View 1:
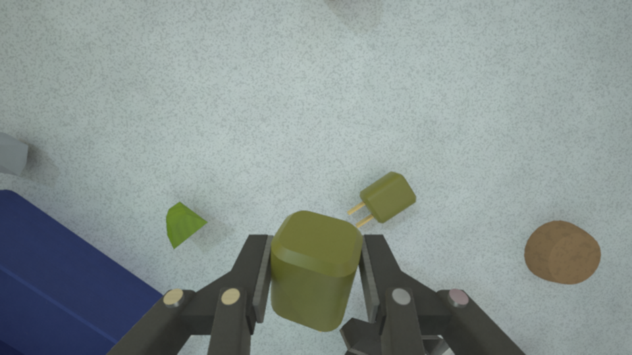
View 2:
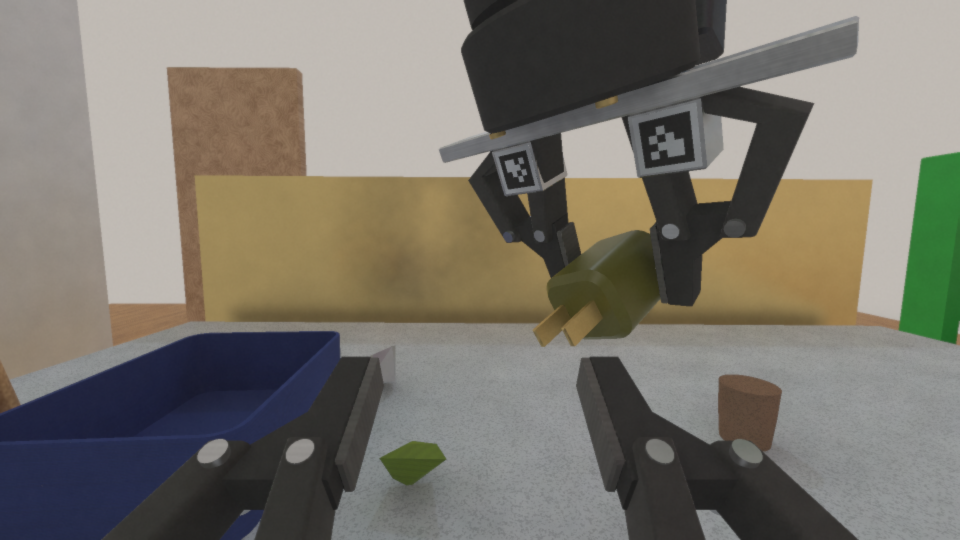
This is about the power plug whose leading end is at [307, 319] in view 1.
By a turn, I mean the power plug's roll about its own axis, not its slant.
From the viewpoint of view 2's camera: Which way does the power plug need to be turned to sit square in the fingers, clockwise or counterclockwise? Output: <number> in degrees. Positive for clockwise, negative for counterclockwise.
17
